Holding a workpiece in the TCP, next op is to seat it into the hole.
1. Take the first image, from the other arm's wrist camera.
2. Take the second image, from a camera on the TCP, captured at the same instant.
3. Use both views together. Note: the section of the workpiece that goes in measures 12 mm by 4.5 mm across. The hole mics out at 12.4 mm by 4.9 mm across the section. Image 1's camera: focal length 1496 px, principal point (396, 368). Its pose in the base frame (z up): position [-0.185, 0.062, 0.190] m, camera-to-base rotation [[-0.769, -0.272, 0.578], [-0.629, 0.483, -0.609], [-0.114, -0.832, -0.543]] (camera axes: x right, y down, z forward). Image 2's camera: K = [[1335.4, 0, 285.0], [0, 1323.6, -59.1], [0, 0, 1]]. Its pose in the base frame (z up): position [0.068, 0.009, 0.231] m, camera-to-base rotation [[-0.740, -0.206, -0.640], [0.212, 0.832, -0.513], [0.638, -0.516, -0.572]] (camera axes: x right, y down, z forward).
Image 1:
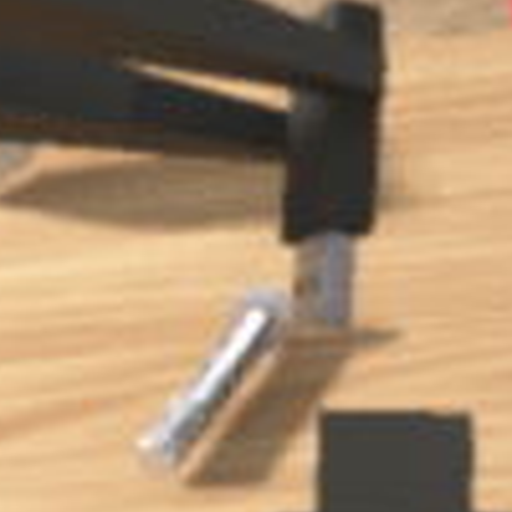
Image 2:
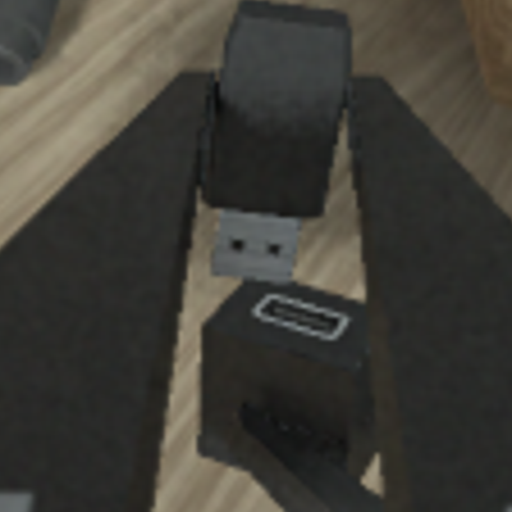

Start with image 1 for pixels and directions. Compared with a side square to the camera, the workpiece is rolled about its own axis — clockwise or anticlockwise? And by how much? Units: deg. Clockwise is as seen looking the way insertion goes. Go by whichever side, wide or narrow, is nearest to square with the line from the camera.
19 degrees anticlockwise
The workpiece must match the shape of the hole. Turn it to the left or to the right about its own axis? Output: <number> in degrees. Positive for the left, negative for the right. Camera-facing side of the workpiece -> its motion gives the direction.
26
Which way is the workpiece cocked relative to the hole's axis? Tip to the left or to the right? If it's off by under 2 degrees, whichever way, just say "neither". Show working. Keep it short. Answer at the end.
Tip at (319, 330)
30 mm back along its center line: (334, 104)
If it were straight, that would be at (329, 112)
The difference has a component of 5.5 px to the right
At about 7.55 px/mm, that's 5.5 / 7.55 = 0.7 mm
Its tail end leans asin(0.7 / 30) = 1° that way, so its tip points to the left
So: neither
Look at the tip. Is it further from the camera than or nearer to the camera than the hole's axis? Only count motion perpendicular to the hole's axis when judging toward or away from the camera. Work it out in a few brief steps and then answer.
Image 1: tip at (319, 330), hole at (402, 428)
Image 2: tip at (249, 271), hole at (300, 316)
Let g be the gap along the axis, d the offset away from image 1's camera, and s the offset to the right in image 1
s ≈ -10.9 mm
In image 1 it looks 12.2 mm out along the axis: 0.99 g - 0.17 d = 12.2
In image 2 it looks -7.8 mm across the axis (right is positive): -0.96 d + 0.29 s = -7.8
Solving: g = 13.2 mm, d = 4.8 mm
So: Further
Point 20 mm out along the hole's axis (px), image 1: (406, 273)
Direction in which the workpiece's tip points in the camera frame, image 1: [-0.06, 0.99, -0.10]
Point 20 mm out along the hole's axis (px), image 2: (307, 204)
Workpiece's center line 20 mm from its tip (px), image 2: (270, 152)
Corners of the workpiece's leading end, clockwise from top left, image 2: (209, 258), (289, 268), (290, 285), (208, 275)
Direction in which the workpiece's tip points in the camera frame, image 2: [-0.16, 0.93, 0.32]
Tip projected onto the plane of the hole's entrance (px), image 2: (246, 347)
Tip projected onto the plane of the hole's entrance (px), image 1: (315, 431)
